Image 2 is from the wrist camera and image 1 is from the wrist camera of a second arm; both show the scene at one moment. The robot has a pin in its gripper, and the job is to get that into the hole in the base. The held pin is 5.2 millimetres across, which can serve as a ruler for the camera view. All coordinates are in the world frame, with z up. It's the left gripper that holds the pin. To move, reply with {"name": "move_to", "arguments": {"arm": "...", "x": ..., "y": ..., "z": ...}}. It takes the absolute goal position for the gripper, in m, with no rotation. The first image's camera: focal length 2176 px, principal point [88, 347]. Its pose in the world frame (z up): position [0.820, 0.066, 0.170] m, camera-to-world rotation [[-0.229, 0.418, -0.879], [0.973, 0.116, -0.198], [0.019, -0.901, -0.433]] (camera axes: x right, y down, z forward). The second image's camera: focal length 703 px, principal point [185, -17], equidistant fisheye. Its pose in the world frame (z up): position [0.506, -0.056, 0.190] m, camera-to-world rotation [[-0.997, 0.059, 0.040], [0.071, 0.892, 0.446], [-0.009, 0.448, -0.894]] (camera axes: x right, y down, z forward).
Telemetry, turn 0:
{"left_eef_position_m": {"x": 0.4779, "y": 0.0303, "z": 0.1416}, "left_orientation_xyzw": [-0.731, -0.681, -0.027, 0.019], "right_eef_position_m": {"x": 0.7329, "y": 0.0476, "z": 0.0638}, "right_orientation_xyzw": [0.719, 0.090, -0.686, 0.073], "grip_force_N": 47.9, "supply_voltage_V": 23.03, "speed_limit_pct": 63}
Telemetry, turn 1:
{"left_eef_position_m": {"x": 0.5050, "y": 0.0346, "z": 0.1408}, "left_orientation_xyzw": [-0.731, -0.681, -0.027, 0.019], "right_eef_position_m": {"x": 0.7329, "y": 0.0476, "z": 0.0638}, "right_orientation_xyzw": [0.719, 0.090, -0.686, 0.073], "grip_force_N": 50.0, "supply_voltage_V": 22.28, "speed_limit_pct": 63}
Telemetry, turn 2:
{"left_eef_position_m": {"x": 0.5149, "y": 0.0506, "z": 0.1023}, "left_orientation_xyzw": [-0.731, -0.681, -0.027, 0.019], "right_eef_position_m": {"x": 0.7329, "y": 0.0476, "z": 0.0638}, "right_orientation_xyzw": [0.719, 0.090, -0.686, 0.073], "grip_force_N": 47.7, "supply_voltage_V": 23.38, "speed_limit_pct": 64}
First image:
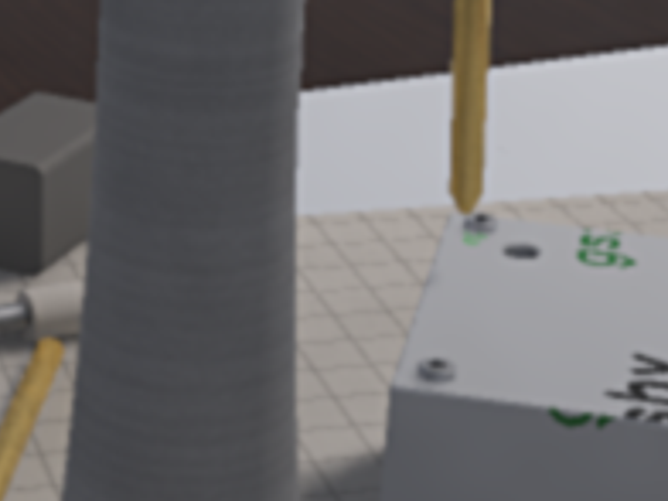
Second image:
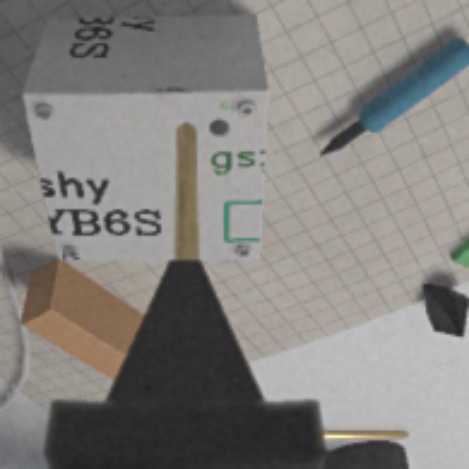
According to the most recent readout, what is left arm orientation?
[-0.731, -0.681, -0.027, 0.019]
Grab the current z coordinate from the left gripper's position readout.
0.1023 m
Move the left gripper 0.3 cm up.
{"name": "move_to", "arguments": {"arm": "left", "x": 0.5149, "y": 0.0506, "z": 0.1053}}
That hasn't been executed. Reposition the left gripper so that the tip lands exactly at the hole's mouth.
{"name": "move_to", "arguments": {"arm": "left", "x": 0.5068, "y": 0.0591, "z": 0.0937}}
